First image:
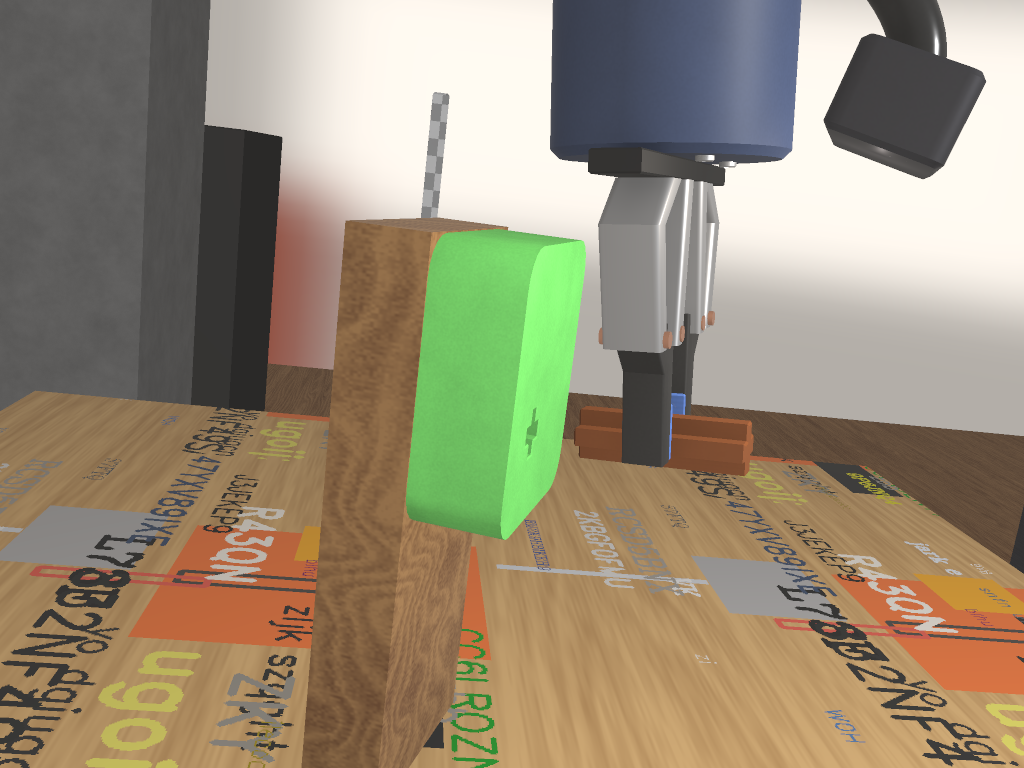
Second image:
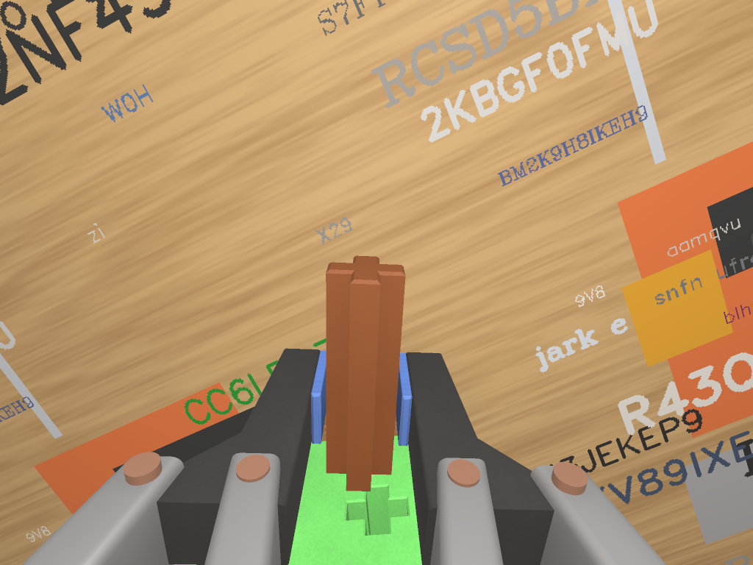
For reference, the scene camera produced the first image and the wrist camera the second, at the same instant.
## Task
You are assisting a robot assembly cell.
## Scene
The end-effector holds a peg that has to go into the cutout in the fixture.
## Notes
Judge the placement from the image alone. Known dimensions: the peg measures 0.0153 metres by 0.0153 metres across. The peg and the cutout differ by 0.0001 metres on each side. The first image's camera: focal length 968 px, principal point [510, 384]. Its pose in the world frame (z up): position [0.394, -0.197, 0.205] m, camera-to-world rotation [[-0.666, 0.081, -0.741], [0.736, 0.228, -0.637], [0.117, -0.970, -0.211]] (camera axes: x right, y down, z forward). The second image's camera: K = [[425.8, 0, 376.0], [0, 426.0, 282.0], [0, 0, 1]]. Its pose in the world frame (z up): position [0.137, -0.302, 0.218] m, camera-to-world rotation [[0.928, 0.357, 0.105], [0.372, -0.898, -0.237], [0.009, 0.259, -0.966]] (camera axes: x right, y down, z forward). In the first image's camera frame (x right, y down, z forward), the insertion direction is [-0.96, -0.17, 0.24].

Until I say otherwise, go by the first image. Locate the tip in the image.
[581, 431]

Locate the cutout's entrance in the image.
[532, 433]

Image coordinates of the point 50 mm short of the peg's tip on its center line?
[745, 448]

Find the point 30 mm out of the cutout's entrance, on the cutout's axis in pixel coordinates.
[627, 450]

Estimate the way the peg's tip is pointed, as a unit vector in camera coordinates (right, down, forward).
[-0.92, -0.08, 0.37]

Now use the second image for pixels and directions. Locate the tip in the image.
[359, 466]

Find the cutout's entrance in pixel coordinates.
[376, 507]

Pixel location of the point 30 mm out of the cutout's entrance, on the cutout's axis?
[367, 403]

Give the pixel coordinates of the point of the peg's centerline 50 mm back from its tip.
[365, 271]

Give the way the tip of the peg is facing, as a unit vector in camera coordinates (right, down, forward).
[-0.04, 0.93, 0.36]

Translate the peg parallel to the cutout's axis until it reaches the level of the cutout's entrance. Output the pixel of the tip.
[364, 516]

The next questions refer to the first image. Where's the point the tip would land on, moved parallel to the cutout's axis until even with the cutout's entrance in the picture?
[536, 423]

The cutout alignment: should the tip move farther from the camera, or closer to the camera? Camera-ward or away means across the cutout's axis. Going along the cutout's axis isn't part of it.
Closer

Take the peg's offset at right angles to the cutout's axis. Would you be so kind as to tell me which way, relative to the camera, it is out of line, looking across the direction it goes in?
Away from the camera

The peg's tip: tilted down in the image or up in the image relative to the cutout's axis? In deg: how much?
Down, 4 degrees

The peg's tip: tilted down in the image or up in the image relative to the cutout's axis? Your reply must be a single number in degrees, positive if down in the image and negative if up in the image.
4

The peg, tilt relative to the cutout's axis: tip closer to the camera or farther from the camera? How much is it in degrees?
Farther, 8 degrees

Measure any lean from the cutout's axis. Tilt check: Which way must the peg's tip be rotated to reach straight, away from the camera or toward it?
The tip must be rotated 8° toward the camera.

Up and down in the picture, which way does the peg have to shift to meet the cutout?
Down

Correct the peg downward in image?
Yes

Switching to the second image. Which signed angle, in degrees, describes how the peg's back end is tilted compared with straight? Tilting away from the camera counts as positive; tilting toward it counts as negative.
-7°

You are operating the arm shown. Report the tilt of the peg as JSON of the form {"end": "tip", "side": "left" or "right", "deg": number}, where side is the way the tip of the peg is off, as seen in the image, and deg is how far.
{"end": "tip", "side": "left", "deg": 6}

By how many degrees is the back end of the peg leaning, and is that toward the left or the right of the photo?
6°, toward the right.
